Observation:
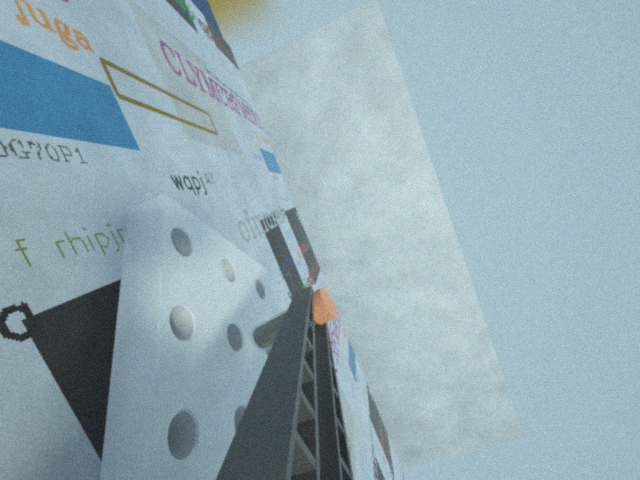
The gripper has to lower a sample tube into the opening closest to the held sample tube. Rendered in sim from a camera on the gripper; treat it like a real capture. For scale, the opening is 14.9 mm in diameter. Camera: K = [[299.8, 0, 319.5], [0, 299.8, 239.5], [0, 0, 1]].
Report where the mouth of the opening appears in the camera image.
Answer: [235, 336]
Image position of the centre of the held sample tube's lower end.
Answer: [258, 339]
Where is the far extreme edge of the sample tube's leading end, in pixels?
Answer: [263, 337]
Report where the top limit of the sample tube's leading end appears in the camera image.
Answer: [253, 328]
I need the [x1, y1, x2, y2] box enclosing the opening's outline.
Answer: [227, 323, 243, 350]
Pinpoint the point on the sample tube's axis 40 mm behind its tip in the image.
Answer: [322, 305]
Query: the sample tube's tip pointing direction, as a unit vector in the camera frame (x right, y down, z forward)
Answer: [-0.84, 0.49, 0.21]
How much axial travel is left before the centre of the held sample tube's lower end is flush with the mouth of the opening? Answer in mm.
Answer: 12.6 mm
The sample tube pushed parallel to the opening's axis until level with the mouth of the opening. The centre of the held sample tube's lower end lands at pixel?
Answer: [237, 346]
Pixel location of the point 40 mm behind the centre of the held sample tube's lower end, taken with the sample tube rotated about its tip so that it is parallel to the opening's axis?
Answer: [328, 316]
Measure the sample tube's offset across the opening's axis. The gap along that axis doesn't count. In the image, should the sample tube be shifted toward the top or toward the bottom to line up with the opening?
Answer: Toward the top
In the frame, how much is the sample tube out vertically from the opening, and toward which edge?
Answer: 5.1 mm, toward the bottom edge
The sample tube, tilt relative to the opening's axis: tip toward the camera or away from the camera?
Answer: away
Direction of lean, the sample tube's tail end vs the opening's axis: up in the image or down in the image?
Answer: up
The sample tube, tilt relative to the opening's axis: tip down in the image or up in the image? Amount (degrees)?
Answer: down, 8.3°
